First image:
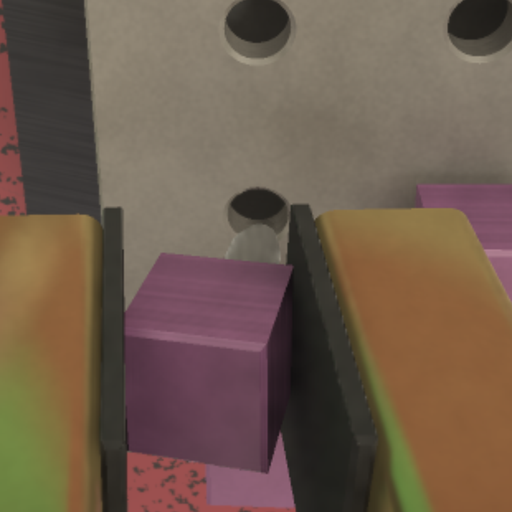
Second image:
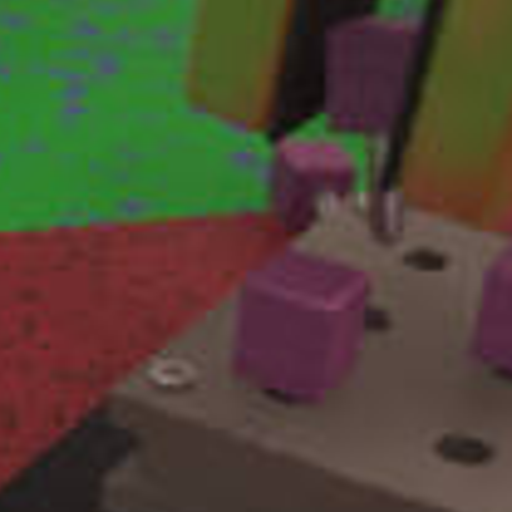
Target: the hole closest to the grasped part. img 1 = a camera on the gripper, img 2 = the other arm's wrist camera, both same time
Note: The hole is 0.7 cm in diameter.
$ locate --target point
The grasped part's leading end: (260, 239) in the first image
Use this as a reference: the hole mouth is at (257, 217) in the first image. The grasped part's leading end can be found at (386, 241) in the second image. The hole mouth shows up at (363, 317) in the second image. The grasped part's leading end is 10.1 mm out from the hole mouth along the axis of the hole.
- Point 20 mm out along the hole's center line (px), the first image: (259, 326)
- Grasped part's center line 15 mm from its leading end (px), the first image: (229, 312)
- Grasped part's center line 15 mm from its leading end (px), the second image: (386, 131)
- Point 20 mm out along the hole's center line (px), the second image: (385, 182)
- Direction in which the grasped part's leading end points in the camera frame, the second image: [0.03, 0.94, 0.33]
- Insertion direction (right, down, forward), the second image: [-0.10, 0.86, 0.49]
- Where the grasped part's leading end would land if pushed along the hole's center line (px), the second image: (375, 308)
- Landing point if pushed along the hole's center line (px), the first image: (259, 190)
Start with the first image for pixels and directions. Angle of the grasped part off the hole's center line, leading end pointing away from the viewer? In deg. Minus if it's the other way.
6.3
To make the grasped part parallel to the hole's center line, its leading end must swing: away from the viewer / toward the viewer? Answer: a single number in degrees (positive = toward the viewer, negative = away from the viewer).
6.3
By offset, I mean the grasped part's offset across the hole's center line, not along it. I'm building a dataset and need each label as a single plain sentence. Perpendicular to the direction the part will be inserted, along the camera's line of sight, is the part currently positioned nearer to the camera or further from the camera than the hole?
It is positioned nearer to the camera.
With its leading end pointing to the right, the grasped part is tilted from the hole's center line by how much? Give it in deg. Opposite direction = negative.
11.3
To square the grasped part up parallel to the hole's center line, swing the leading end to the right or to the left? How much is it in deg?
11.3° left
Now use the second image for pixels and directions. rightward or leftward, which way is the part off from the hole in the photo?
rightward
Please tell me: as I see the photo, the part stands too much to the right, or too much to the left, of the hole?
Too much to the right
